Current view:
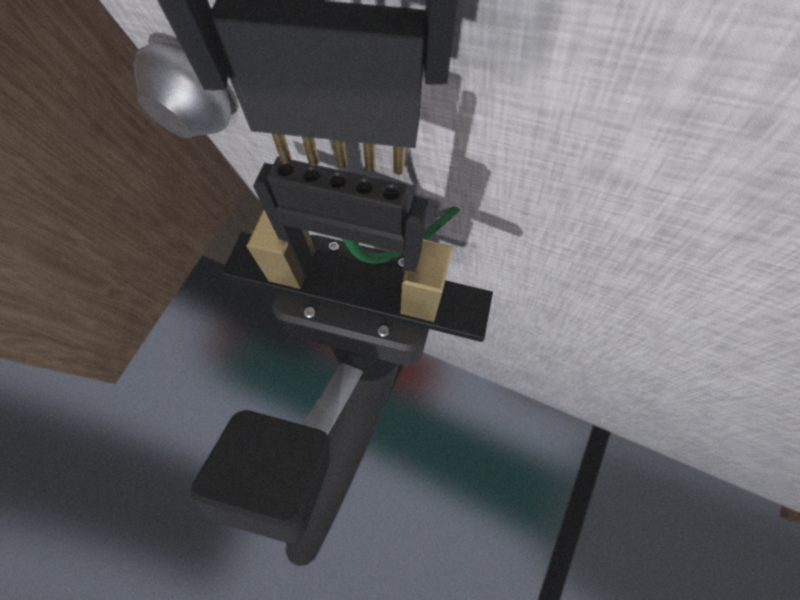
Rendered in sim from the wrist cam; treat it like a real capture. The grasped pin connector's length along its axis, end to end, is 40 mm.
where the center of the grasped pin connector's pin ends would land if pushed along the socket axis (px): [343, 175]
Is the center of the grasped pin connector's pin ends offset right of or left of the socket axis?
right
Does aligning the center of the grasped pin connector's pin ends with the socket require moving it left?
yes
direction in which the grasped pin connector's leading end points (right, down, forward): [-0.02, 0.41, 0.91]
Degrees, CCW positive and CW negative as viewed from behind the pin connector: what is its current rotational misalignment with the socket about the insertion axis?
7.5°
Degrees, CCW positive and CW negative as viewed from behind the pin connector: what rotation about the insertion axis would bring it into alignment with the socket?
-7.5°
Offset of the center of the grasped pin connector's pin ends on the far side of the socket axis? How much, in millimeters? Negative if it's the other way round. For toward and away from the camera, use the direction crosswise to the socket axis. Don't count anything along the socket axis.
+1.5
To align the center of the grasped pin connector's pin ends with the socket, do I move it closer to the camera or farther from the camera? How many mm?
closer, 1.5 mm
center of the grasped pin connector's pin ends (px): [342, 164]
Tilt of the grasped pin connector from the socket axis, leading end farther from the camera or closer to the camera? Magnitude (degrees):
closer, 1.4°
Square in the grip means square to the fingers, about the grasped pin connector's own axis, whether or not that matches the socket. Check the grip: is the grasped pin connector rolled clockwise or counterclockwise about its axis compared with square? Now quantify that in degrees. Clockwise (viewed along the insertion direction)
clockwise, 8.9°
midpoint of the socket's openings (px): [337, 180]
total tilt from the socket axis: 1.4°
